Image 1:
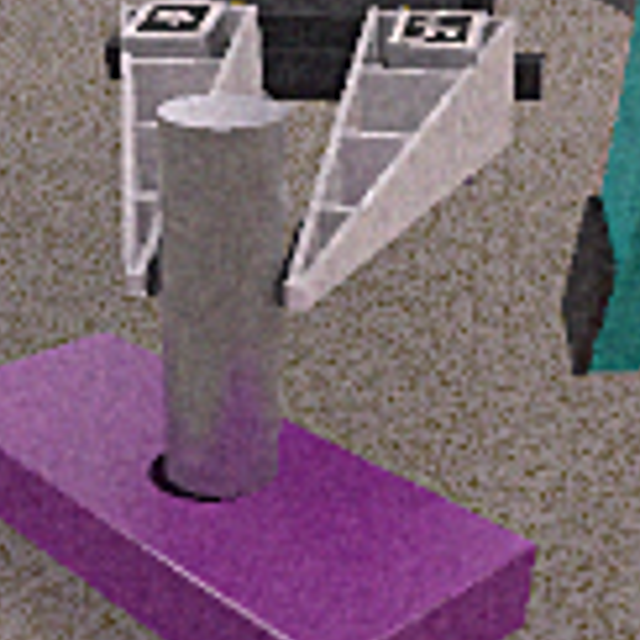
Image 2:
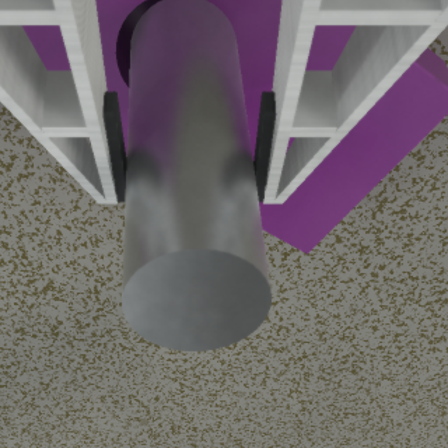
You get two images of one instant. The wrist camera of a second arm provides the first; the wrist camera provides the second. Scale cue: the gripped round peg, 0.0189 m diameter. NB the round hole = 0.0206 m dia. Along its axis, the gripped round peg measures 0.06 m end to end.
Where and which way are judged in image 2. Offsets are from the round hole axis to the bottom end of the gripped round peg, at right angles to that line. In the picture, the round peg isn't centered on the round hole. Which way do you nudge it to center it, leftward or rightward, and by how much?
Leftward, 2 mm

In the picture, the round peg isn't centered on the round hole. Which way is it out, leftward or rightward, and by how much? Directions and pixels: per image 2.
Rightward, 2 mm

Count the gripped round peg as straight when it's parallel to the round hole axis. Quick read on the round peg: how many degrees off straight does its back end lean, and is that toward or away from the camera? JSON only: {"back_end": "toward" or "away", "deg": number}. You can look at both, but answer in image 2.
{"back_end": "away", "deg": 3}

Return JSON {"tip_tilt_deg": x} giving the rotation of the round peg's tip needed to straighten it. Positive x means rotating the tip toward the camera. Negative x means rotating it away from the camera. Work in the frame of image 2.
{"tip_tilt_deg": -3}

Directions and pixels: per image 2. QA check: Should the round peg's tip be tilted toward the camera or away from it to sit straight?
The tip should be tilted 3° away from the camera.

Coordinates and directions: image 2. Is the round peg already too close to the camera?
Yes

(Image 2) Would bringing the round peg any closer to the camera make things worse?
Yes
